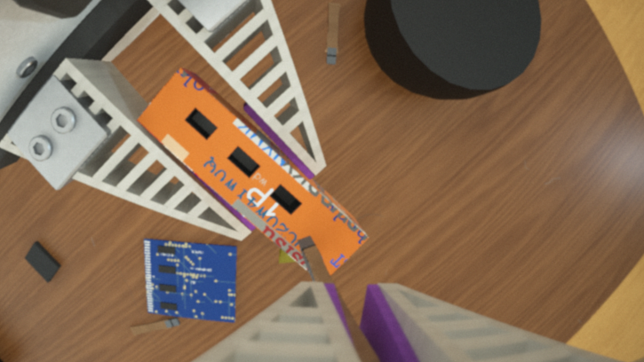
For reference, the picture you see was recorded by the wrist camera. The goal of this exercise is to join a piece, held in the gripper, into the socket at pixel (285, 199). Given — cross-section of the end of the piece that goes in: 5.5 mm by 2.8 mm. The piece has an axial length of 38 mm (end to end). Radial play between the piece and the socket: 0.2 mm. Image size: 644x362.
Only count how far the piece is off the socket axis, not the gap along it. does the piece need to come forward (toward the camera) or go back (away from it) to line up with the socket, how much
forward, 10.6 mm
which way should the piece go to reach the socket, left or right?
left
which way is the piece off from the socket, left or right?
right
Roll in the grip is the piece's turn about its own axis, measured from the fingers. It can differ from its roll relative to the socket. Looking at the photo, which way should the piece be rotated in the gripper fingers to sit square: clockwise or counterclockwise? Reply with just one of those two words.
clockwise
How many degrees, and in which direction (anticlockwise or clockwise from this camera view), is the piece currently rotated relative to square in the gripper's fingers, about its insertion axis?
21.6°, anticlockwise
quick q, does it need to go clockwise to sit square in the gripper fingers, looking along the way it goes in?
yes
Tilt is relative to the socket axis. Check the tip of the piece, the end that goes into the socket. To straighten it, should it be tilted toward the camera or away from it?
Away from it
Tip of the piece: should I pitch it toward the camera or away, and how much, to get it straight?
Away, 5.6°
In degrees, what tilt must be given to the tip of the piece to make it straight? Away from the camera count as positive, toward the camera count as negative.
+5.6°
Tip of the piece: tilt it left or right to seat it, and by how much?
Right by 6.2°
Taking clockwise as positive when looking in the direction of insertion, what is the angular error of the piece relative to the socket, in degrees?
29.4°
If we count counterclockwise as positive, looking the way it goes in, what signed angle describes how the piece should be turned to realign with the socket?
29.4°
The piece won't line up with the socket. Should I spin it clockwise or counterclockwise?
Spin it 29.4° counterclockwise.
